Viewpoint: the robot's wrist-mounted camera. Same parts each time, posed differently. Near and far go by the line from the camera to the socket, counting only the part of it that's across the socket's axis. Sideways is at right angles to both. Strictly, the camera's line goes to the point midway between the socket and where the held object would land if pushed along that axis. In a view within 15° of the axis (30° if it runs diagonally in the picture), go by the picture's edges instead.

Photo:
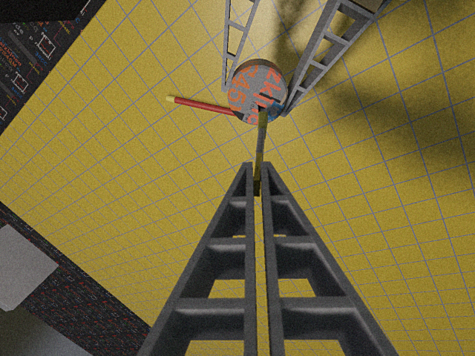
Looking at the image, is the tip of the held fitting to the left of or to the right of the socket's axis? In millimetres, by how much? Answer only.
2 mm right

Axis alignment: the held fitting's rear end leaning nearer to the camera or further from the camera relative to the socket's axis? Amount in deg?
4.4° nearer

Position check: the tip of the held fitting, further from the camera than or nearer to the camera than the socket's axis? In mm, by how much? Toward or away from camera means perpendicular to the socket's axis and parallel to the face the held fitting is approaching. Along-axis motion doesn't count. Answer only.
1 mm further

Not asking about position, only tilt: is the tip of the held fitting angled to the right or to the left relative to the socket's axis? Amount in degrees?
2.9° right
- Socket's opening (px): [260, 108]

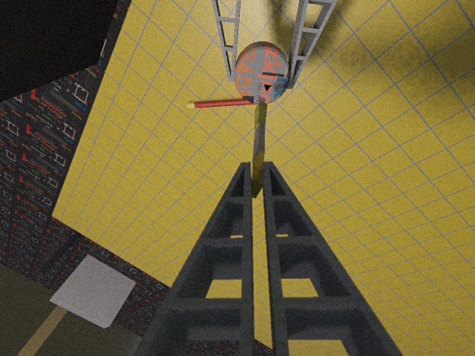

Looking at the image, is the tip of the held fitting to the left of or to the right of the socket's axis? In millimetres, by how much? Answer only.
5 mm left

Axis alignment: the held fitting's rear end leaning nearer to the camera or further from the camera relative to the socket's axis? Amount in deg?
0.6° nearer

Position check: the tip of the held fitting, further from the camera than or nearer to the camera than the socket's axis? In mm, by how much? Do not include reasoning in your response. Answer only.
2 mm nearer

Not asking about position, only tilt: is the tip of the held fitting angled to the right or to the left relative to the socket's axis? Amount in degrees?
3.3° right
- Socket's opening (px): [267, 87]

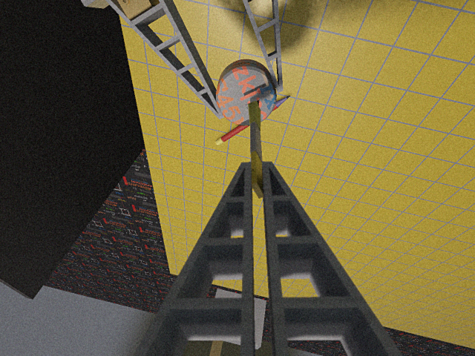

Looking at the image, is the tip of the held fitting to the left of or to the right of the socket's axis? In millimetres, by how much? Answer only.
1 mm left

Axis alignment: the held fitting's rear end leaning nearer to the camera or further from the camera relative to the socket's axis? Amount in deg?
0.4° further

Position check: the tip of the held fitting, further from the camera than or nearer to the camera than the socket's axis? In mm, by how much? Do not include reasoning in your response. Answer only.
4 mm nearer

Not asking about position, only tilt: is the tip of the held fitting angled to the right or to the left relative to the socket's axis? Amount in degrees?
1.9° right
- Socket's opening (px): [256, 103]

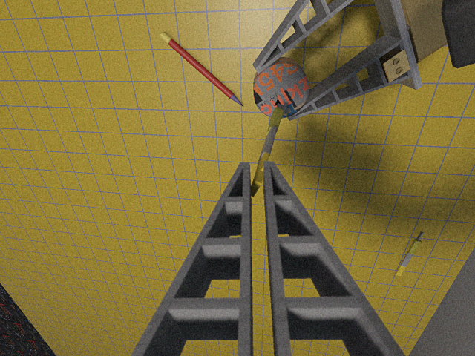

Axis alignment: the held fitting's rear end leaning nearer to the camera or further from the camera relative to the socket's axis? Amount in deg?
6.5° nearer

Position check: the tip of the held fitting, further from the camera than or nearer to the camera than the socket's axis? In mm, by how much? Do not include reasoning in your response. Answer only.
7 mm nearer

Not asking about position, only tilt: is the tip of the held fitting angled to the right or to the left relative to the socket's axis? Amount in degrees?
10.4° right
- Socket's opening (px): [277, 103]

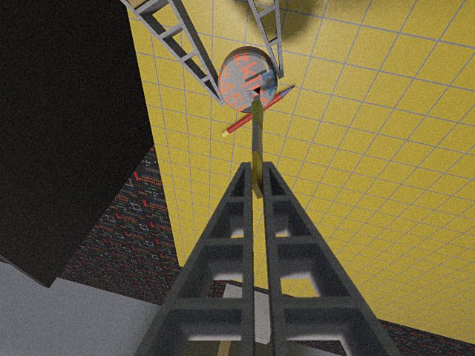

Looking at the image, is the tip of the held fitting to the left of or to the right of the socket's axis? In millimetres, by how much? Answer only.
1 mm left

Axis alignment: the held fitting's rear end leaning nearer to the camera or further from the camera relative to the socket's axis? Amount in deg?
0.7° further

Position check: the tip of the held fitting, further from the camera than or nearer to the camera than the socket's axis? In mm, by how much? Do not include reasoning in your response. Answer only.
1 mm further

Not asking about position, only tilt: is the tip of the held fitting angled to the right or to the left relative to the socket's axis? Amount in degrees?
1.6° right
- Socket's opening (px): [257, 90]

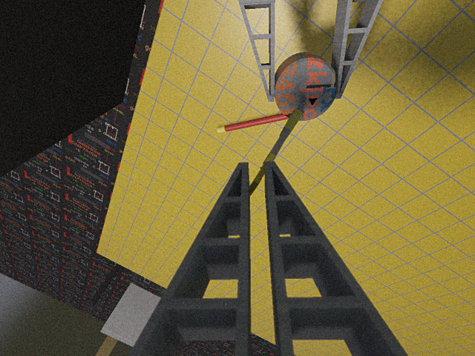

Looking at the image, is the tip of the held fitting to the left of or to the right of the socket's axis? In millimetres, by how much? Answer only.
9 mm left

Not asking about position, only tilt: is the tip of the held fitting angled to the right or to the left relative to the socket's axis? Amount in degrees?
17.6° right
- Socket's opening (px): [312, 100]
